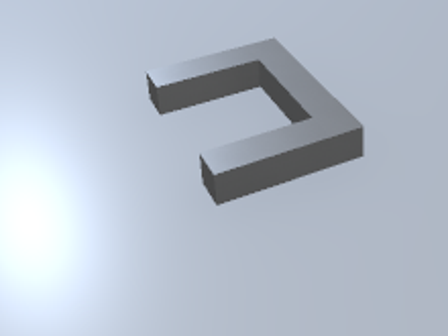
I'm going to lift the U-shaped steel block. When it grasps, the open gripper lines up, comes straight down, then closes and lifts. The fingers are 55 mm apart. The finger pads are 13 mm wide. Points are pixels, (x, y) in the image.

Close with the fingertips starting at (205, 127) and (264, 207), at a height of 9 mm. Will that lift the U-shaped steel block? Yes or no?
Yes
